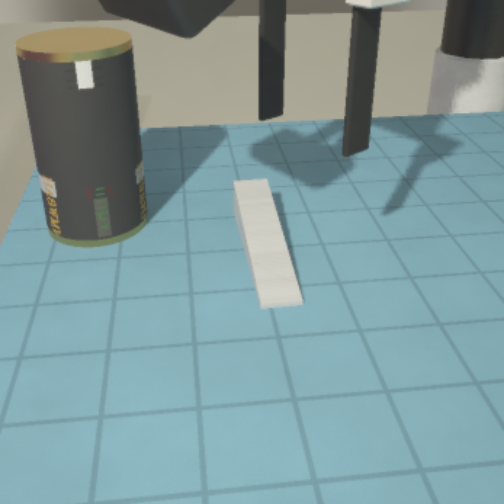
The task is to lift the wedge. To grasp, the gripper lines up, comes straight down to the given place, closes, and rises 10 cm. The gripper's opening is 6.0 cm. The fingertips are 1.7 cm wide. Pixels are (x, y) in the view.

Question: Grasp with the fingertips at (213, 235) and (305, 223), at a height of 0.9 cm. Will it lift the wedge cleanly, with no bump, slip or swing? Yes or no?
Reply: Yes
